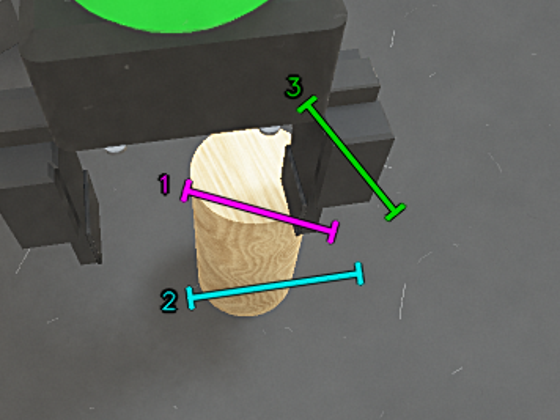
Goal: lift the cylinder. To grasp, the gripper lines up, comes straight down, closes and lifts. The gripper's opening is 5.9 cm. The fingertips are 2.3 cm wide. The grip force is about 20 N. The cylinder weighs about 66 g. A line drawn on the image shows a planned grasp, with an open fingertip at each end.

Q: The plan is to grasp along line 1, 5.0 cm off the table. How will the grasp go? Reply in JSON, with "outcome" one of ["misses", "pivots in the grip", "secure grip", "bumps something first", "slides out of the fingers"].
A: {"outcome": "secure grip"}
